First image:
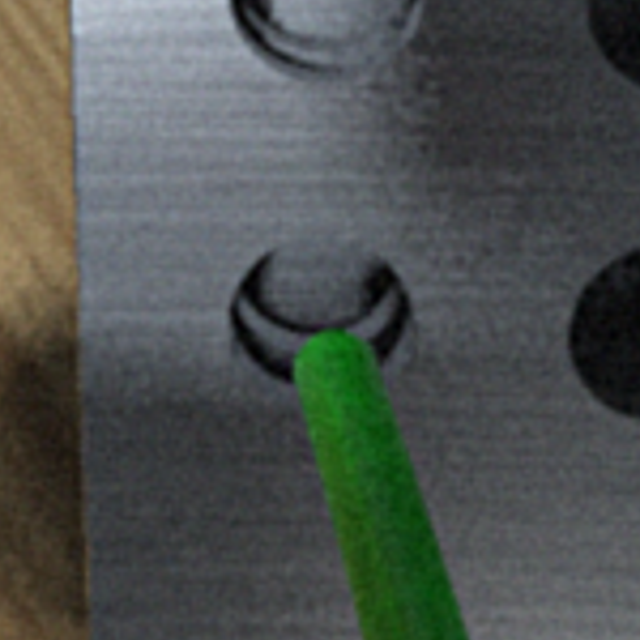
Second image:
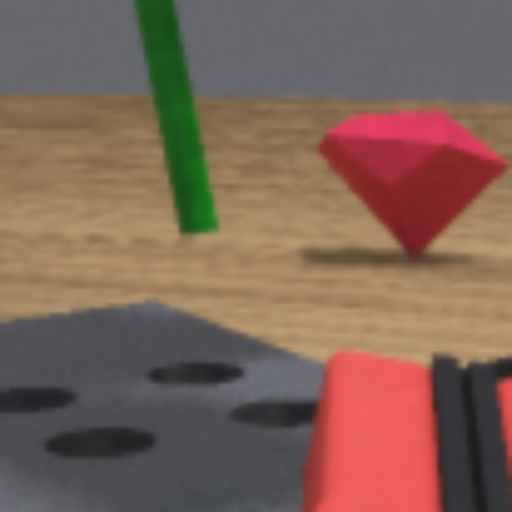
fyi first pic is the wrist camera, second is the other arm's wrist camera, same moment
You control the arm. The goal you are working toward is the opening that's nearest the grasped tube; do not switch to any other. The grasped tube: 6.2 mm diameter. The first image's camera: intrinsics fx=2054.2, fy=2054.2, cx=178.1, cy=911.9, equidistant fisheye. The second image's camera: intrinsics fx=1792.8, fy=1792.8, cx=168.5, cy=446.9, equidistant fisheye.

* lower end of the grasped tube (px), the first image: (335, 367)
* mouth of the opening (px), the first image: (321, 325)
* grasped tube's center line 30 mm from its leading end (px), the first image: (399, 582)
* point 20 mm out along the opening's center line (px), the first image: (329, 401)
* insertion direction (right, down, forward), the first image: [0.03, -0.55, 0.84]
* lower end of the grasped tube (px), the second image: (199, 232)
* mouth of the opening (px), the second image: (195, 374)
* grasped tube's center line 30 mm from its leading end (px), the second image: (162, 43)
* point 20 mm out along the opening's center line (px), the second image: (191, 250)
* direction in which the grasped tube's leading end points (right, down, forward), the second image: [0.19, 0.96, 0.18]
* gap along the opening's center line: 23.4 mm
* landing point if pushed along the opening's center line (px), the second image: (205, 378)
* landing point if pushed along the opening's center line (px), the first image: (325, 283)

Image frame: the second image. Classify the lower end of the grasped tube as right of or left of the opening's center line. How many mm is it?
right, 1.4 mm

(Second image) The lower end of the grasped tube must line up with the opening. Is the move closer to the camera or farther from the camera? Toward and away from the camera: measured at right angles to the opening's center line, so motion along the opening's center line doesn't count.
farther

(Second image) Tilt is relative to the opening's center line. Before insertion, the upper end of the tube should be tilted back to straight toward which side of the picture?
Right

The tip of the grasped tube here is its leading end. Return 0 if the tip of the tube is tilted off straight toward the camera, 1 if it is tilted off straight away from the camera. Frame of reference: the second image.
0

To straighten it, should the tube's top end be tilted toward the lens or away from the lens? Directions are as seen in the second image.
Toward the lens, 5.0 degrees.

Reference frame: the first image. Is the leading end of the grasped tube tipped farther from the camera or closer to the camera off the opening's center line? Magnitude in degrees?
closer, 9.0°

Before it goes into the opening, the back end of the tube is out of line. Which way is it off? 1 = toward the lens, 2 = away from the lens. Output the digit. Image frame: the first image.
2

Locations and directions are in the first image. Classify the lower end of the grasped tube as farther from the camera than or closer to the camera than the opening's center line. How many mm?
closer, 3.7 mm

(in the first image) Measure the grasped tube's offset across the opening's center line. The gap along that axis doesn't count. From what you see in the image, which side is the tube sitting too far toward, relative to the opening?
The right
